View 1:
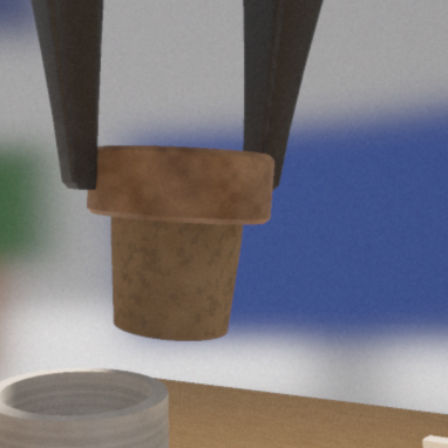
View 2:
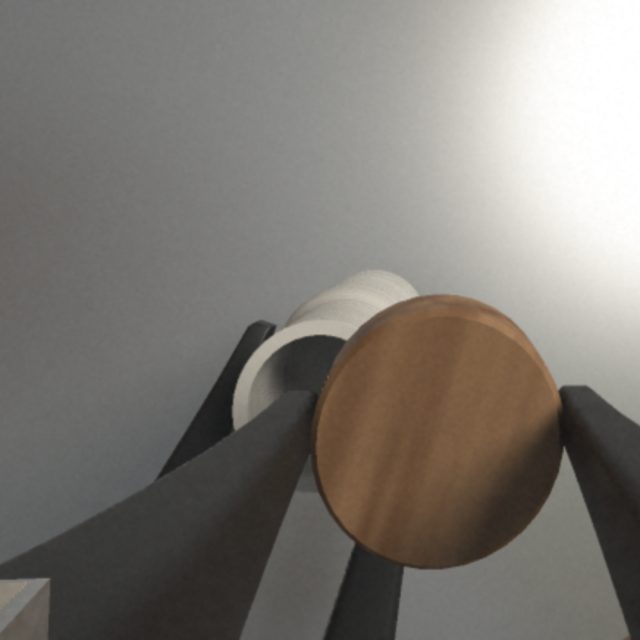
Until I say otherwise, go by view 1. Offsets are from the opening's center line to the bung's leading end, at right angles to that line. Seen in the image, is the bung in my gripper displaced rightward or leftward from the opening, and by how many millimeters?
Rightward, 18.7 mm

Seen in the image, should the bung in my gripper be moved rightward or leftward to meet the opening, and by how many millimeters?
Leftward, 18.7 mm

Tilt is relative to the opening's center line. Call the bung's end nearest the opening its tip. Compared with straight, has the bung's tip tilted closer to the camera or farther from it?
Farther from the camera.

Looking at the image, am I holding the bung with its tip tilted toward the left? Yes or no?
Yes

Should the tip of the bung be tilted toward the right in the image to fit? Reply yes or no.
yes

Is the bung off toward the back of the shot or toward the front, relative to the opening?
Toward the back

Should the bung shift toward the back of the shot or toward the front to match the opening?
Toward the front
